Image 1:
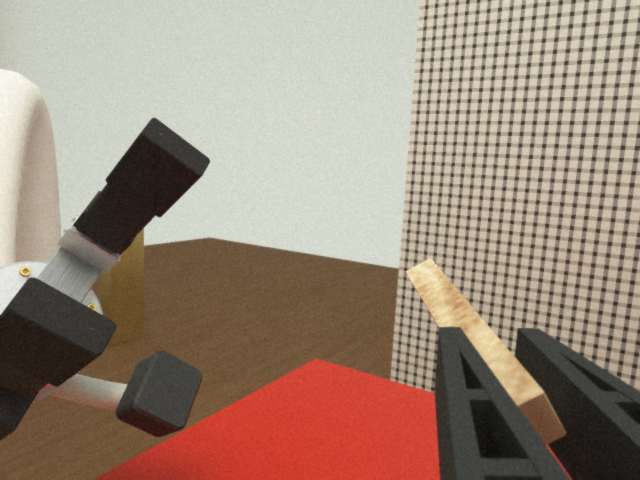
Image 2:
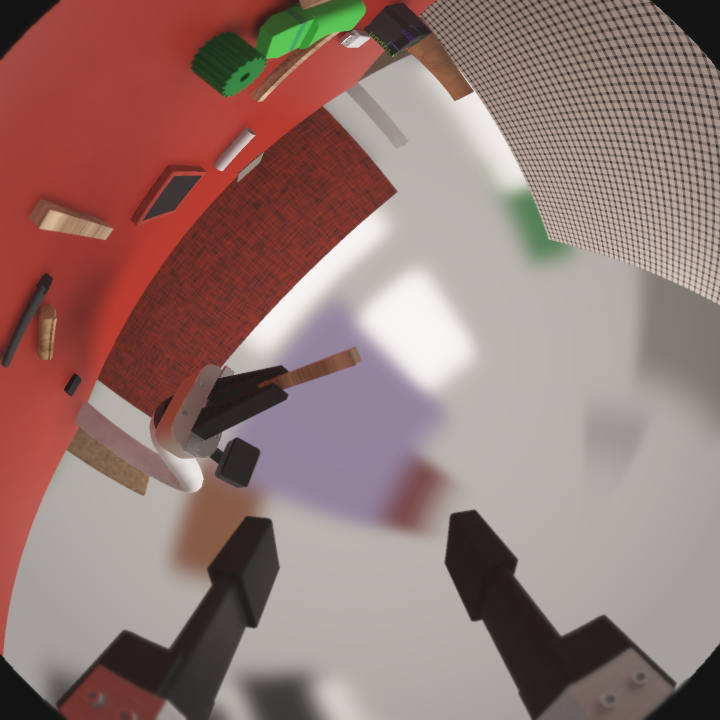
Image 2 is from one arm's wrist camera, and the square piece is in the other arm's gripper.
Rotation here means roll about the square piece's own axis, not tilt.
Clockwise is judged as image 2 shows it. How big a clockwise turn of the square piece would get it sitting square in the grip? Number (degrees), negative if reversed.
-32
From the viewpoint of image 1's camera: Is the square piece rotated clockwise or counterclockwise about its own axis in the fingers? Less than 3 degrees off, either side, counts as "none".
Counterclockwise
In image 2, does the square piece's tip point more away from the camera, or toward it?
Toward
